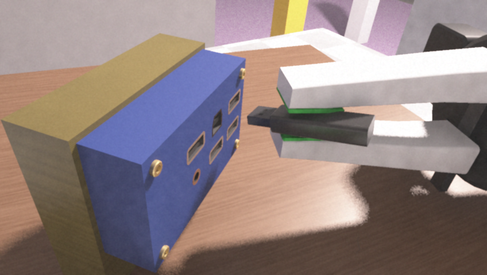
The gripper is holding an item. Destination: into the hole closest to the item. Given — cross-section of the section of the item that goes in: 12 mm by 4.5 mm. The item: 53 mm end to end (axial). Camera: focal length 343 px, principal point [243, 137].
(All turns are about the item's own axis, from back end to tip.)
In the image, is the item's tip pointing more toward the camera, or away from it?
Away
